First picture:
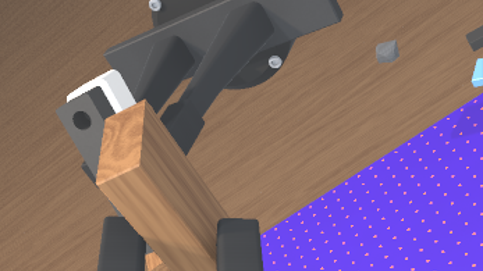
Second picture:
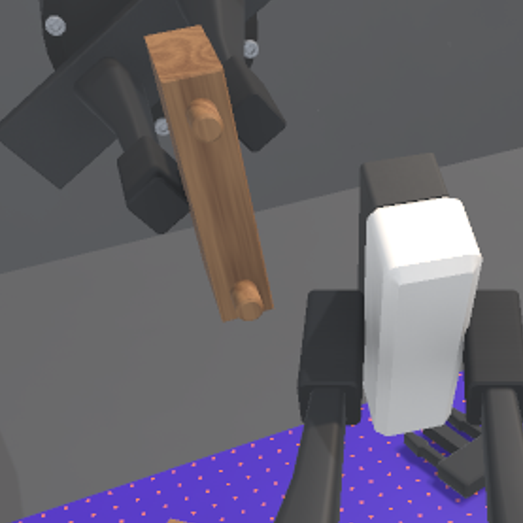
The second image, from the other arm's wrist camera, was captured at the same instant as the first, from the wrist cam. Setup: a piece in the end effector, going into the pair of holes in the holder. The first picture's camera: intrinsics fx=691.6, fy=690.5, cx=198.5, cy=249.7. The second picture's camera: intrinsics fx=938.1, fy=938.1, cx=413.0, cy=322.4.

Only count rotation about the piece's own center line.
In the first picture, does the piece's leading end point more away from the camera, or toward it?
away

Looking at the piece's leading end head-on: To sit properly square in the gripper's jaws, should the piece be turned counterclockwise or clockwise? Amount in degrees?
30.8° counterclockwise

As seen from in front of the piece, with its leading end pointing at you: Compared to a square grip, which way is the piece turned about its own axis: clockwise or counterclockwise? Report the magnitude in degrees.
30.8° clockwise

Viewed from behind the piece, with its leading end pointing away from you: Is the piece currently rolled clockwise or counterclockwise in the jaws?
counterclockwise

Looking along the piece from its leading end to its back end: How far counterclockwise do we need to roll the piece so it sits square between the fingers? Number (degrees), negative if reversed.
30.8
